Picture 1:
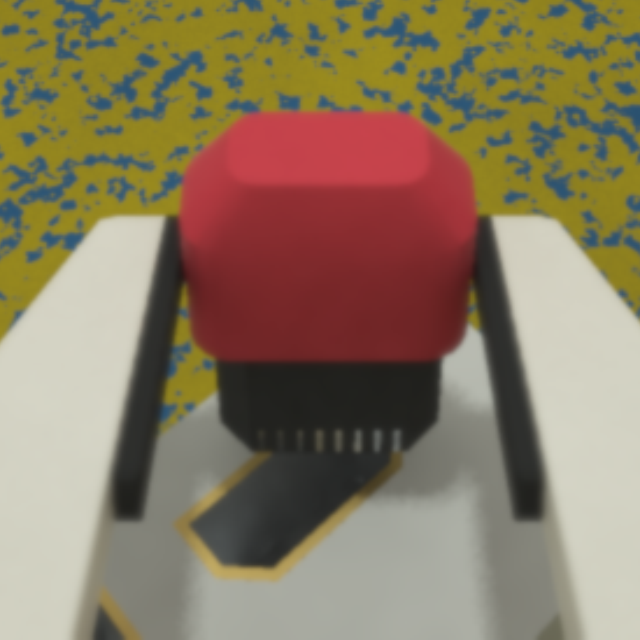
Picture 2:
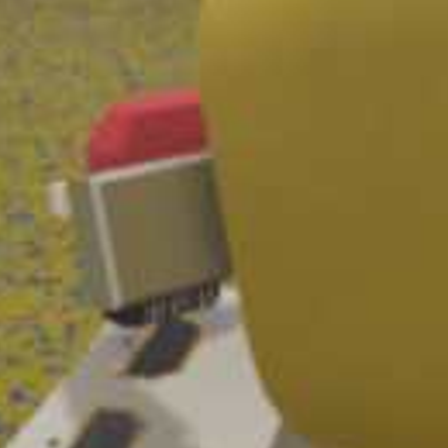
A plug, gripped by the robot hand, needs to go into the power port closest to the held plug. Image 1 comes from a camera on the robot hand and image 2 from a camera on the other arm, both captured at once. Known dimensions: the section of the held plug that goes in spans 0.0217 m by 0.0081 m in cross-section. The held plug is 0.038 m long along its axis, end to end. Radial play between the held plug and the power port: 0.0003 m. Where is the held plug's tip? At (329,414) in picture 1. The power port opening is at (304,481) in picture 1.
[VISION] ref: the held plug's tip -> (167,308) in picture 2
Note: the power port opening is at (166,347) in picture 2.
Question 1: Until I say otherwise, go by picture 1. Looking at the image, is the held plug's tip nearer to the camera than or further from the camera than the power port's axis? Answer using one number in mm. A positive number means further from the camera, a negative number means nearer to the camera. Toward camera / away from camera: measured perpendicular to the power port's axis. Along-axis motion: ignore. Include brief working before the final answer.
Picture 1: tip at (329,414), power port at (304,481)
Picture 2: tip at (167,308), power port at (166,347)
Let g be the gap along the axis, d the offset away from picture 1's camera, and s the offset to the right in picture 1
s ≈ 2.6 mm
In picture 1 it looks 5.9 mm out along the axis: 0.49 g + 0.87 d - 0.02 s = 5.9
In picture 2 it looks 6.7 mm out along the axis: 0.88 g + 0.4 d + 0.24 s = 6.7
Solving: g = 5.1 mm, d = 4.0 mm
So: 4.0
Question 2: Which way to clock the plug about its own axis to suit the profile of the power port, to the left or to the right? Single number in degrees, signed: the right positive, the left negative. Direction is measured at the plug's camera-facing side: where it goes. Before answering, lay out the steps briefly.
Across its tip, its midline runs from (220,415) to (437,414)
Matched to the power port, that would run from (244,485) to (406,349)
So it's rolled about 42° to the left
So: 42
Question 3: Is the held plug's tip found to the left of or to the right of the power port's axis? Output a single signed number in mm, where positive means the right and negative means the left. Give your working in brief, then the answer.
Tip at (329,414), power port at (304,481)
Gap along the axis ≈ 5.1 mm
Pushed straight in, it lands at (329,443)
Its miss has a component of 25.8 px to the right
Scale that way ≈ 9.95 px/mm
Offset = 25.8 / 9.95 = 2.6 mm
So: 2.6
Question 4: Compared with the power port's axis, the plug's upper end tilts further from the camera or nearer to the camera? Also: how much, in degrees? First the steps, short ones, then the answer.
Tip at (329,414)
30 mm back along its center line: (328,214)
If it were straight, that would be at (326,215)
The difference has a component of 1.1 px further from the camera
At about 9.27 px/mm, that's 1.1 / 9.27 = 0.1 mm
Its upper end leans asin(0.1 / 30) = 0° that way
So: 0 degrees
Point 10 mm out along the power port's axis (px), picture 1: (302,423)
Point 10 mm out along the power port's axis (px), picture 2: (165,294)
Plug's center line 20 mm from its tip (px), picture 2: (163,203)
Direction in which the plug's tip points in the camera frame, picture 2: [0.00, 0.96, 0.28]
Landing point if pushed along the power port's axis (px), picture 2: (167,334)
